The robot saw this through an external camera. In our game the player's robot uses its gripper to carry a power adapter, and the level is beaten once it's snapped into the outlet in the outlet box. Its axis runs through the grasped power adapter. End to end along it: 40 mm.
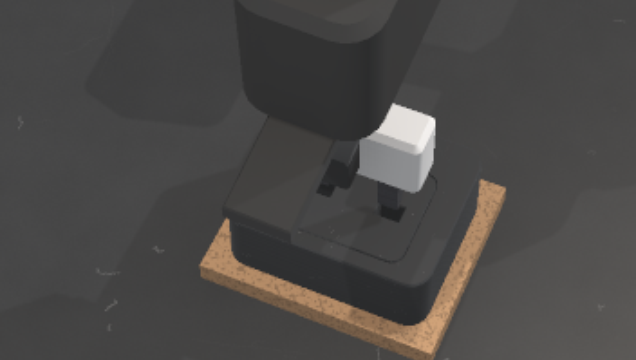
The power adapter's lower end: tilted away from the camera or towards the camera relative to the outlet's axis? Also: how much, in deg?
0 deg
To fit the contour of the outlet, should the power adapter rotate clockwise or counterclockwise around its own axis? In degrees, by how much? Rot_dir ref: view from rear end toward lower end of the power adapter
0 deg
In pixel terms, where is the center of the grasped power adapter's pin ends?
[355, 190]
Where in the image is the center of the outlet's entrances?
[355, 198]
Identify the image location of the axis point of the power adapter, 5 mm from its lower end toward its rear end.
[355, 180]
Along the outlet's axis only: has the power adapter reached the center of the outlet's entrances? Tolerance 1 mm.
No
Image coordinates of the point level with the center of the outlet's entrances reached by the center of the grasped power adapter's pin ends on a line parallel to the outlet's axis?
[355, 196]
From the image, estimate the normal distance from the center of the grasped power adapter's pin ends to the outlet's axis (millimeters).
0.7
